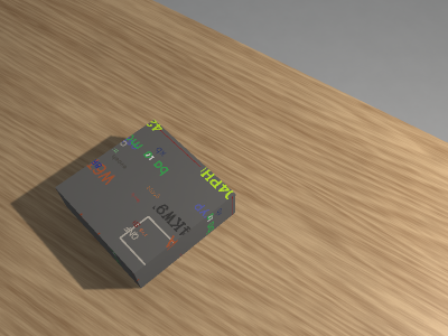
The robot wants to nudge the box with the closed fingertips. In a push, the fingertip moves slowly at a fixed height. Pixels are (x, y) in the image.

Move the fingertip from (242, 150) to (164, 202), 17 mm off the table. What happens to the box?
It slides, and turns clockwise by about 20° (seen from above).
